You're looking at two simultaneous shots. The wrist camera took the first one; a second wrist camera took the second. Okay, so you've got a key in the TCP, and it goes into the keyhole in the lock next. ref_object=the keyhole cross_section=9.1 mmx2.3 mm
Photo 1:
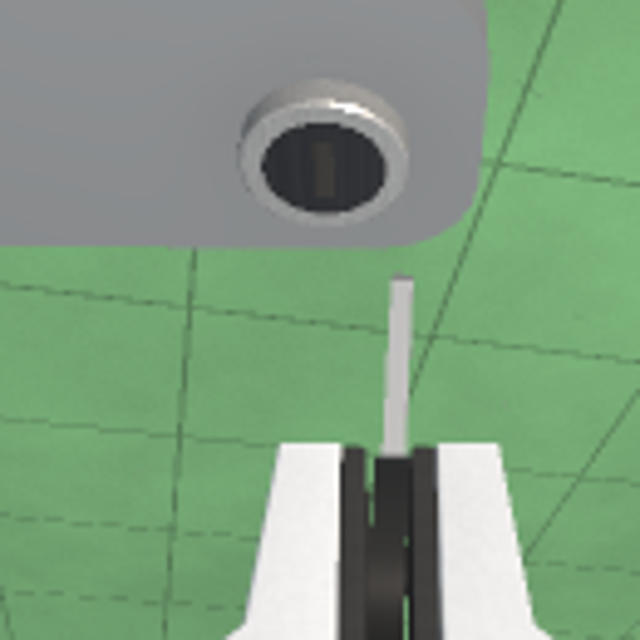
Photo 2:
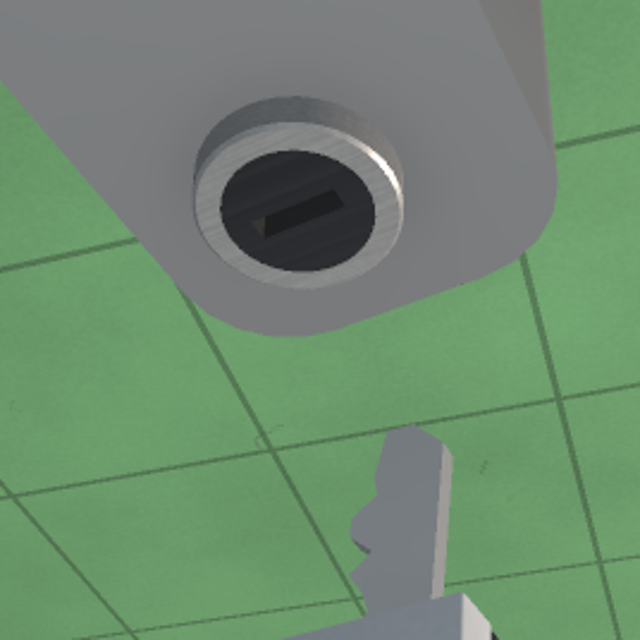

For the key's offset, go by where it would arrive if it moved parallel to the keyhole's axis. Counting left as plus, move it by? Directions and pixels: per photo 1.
8.9 mm
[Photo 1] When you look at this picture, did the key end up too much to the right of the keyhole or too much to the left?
right
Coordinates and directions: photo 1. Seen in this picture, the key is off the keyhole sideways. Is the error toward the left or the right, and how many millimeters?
Toward the right, 8.9 mm
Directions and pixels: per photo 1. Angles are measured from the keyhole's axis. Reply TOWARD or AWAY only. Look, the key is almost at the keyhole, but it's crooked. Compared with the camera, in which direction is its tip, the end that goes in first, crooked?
TOWARD
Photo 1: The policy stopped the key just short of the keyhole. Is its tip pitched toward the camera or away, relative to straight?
Its tip is pitched toward the camera.
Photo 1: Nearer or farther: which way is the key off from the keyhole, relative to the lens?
Nearer
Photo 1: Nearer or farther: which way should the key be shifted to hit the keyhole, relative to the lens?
Farther
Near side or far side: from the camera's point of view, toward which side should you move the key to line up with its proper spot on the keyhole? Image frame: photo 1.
Far side
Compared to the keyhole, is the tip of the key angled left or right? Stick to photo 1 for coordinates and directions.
Right.
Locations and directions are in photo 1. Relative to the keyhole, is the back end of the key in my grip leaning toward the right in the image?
No
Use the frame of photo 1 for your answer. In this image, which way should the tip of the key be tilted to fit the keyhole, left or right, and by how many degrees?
Left, 3 degrees
